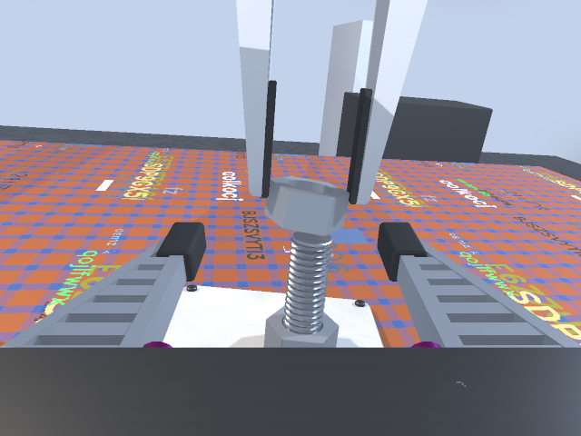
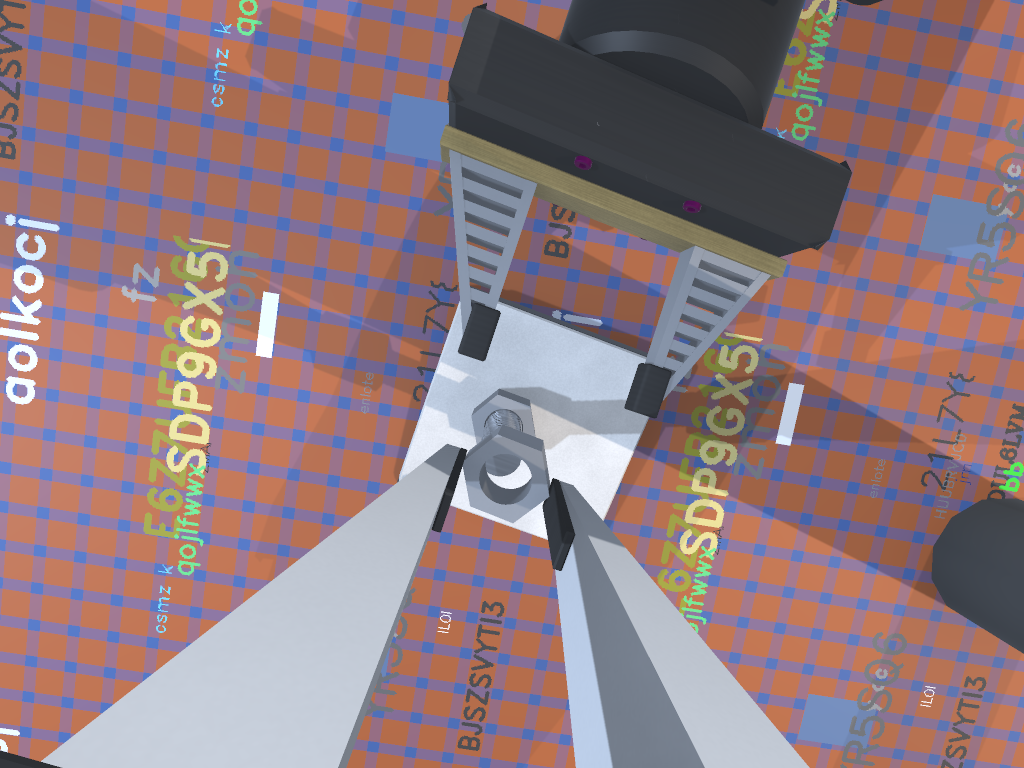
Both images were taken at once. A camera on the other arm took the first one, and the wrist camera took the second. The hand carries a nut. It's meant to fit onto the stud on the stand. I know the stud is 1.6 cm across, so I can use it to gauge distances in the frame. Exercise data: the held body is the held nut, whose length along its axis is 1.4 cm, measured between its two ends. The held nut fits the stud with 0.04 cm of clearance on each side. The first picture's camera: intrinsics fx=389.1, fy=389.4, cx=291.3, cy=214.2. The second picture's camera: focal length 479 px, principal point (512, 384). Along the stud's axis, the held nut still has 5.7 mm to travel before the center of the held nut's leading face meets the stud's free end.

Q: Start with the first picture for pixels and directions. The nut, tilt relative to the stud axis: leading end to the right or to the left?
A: Left

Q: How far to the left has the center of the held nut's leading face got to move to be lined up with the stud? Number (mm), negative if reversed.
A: -4

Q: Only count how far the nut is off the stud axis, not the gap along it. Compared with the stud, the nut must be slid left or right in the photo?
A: Right
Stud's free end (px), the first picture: (312, 236)
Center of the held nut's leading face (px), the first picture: (303, 221)
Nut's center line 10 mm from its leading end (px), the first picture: (308, 195)
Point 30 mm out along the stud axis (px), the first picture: (321, 157)
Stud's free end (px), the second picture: (499, 456)
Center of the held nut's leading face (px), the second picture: (509, 465)
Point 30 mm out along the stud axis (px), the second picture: (495, 490)
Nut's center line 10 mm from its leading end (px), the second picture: (506, 475)
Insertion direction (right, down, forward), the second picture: [0.02, -0.19, 0.98]
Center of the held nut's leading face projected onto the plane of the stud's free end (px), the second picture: (510, 459)
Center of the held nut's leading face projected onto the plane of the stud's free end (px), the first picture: (302, 236)

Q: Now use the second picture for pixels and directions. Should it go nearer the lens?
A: Yes

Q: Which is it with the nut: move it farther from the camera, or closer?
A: Move it closer to the camera, 1 mm.
